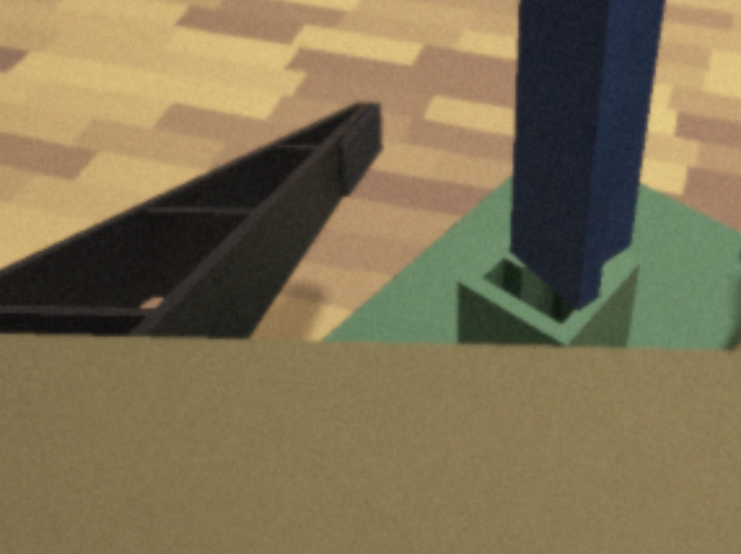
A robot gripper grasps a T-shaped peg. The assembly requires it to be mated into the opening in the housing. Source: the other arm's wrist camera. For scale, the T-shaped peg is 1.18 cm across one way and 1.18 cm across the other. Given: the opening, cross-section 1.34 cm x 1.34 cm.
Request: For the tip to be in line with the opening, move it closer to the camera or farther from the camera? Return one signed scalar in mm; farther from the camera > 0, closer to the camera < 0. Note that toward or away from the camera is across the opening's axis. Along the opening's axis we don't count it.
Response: 14

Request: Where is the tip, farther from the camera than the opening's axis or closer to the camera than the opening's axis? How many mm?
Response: Closer, 14 mm

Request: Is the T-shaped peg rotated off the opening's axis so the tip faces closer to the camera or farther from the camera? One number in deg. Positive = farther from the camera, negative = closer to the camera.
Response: 0

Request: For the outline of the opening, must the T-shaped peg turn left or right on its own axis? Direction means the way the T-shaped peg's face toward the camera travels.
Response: Right

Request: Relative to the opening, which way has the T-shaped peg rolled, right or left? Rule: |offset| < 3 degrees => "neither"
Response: Left

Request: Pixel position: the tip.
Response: (580, 256)

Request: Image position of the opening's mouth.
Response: (549, 271)

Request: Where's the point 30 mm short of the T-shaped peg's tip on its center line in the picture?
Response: (600, 48)

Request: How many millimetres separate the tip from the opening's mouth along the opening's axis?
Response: 18 mm

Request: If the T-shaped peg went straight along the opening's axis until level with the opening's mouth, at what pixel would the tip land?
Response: (570, 354)

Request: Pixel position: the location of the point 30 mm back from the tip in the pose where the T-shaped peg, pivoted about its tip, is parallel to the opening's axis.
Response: (600, 48)
